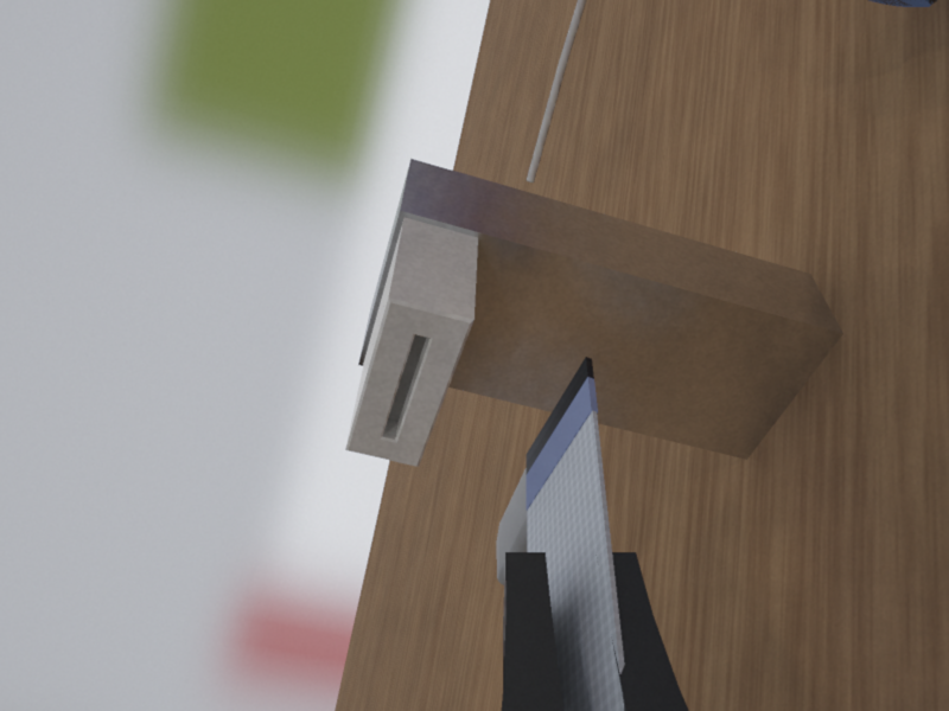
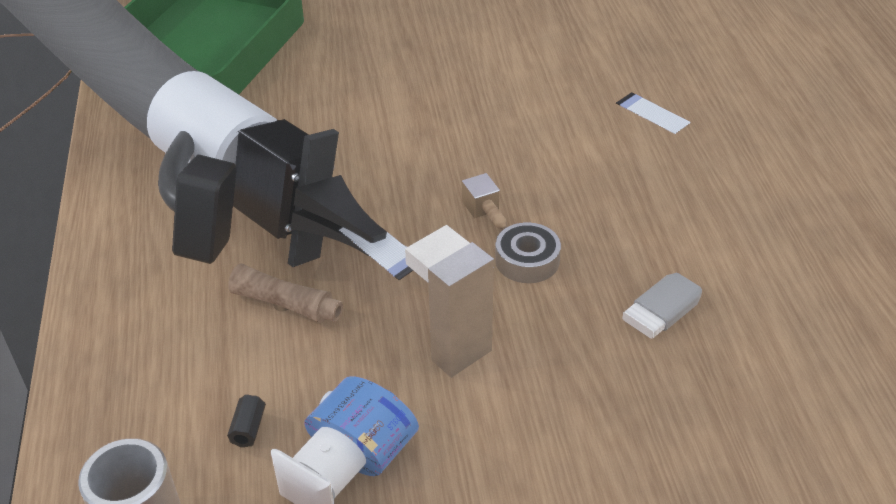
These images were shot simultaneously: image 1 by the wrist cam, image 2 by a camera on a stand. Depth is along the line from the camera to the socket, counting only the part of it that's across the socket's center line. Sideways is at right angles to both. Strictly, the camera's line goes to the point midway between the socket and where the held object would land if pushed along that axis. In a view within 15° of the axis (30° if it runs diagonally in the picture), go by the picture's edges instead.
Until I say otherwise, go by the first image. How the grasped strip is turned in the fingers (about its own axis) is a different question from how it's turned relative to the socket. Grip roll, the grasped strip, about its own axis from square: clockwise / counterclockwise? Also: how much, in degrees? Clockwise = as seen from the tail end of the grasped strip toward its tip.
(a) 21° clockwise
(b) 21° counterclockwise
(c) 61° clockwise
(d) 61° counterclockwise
a
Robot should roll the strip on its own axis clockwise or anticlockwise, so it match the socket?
anticlockwise
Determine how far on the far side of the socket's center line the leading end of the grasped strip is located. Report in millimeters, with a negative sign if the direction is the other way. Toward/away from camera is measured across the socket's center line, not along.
-1.8
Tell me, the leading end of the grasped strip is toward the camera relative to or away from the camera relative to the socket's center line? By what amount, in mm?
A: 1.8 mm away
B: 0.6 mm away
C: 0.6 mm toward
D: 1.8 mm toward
D
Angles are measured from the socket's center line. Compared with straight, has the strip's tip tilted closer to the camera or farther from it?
Farther from the camera.
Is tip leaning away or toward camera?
away
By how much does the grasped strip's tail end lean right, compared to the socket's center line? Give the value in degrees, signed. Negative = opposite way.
-1
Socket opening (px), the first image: (404, 391)
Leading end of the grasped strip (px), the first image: (557, 409)
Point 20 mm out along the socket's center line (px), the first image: (387, 506)
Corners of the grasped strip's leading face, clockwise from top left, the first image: (585, 356), (592, 358), (531, 456), (525, 454)
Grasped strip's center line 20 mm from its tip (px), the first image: (563, 528)
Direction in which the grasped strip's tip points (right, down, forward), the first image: [0.05, -0.61, 0.79]
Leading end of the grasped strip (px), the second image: (411, 271)
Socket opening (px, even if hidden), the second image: (425, 243)
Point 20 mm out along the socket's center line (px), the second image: (402, 225)
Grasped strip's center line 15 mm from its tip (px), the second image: (394, 256)
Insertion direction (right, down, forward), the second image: [0.65, 0.52, -0.56]
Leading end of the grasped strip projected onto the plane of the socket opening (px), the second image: (416, 275)
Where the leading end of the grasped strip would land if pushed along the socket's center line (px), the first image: (555, 387)
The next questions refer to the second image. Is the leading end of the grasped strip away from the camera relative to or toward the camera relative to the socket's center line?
Away
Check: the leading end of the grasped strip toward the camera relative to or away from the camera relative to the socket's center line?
Away
